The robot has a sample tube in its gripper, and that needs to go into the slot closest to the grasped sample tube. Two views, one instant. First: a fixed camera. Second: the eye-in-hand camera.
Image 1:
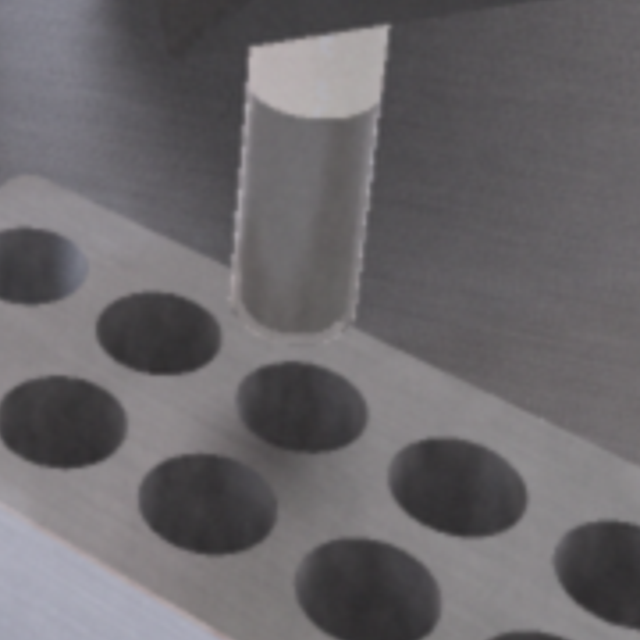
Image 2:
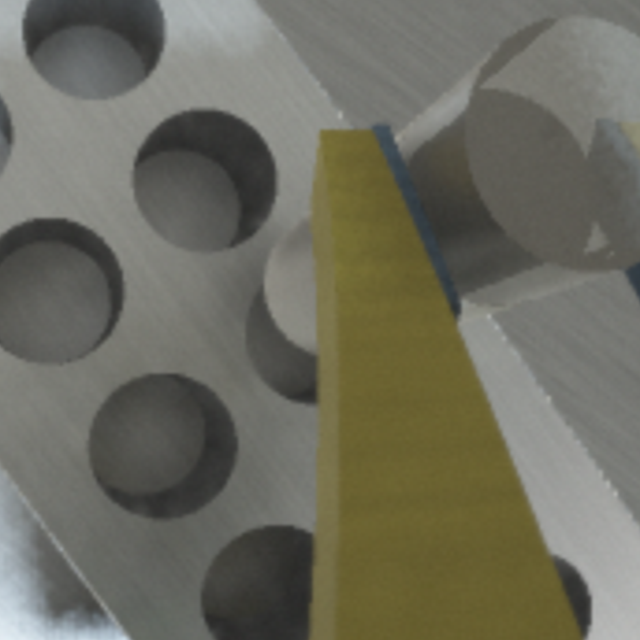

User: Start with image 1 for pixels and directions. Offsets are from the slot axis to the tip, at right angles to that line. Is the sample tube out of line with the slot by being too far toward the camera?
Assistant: No

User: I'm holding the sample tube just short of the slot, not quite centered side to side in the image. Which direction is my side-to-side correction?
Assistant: Rightward.

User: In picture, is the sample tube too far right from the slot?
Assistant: No

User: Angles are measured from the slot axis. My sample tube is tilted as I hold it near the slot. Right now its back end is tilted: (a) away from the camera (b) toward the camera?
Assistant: a

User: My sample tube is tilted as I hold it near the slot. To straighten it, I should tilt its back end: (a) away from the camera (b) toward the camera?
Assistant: b

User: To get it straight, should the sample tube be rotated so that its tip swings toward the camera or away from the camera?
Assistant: Away from the camera
